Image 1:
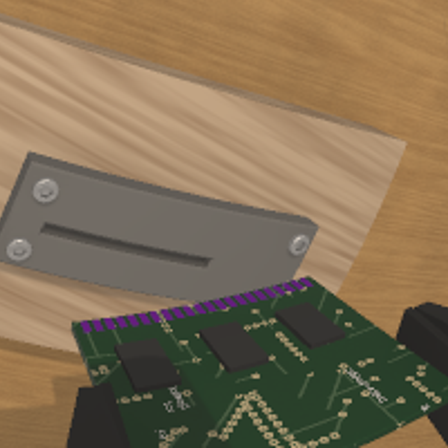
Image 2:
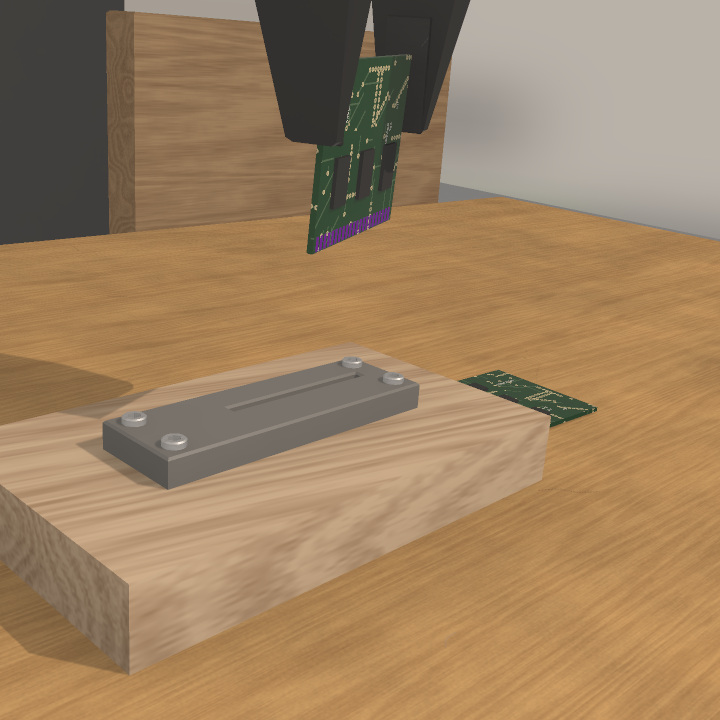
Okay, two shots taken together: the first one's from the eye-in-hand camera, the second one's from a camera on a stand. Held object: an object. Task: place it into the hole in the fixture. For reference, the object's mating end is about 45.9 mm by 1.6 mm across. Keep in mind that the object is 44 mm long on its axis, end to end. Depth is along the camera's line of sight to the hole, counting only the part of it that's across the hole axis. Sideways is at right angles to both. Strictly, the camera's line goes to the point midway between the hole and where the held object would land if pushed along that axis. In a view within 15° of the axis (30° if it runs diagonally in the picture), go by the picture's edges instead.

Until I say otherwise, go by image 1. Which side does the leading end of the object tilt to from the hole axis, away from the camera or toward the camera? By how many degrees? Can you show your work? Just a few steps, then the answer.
Leading end at (199, 305)
30 mm back along its center line: (278, 400)
If it were straight, that would be at (266, 413)
The difference has a component of 4.7 px toward the camera
At about 3.81 px/mm, that's 4.7 / 3.81 = 1.2 mm
Its rear end leans asin(1.2 / 30) = 2° that way, so its leading end points away from the camera
So: Away, 2°
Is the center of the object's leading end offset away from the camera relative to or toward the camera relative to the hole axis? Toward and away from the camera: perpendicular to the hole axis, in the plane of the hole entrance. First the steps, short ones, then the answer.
Image 1: leading end at (199, 305), hole at (131, 249)
Image 2: leading end at (351, 235), hole at (298, 390)
Let g be the gap along the axis, d the offset away from image 1's camera, and s the offset to the right in image 1
s ≈ 6.3 mm
In image 1 it looks 15.6 mm out along the axis: 0.55 g + 0.83 d - 0.03 s = 15.6
In image 2 it looks 40.0 mm out along the axis: 0.93 g - 0.01 d - 0.35 s = 40.0
Solving: g = 45.3 mm, d = -11.0 mm
So: Toward
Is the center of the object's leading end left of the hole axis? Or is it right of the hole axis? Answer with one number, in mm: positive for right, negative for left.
6.3
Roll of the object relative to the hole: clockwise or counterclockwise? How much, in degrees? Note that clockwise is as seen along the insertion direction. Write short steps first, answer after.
Across its leading end, its midline runs from (73, 324) to (306, 279)
Matched to the hole, that would run from (84, 286) to (293, 315)
So it's rolled about 20° counterclockwise
So: Counterclockwise, 20°
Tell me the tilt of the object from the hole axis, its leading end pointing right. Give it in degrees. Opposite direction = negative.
-4
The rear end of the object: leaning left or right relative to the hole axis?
Right
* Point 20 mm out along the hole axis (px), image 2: (302, 320)
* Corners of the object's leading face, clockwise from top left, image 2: (307, 253), (384, 219), (389, 220), (313, 254)
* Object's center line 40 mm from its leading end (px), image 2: (370, 73)
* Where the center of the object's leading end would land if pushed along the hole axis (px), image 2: (340, 399)
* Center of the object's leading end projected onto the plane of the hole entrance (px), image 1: (135, 204)
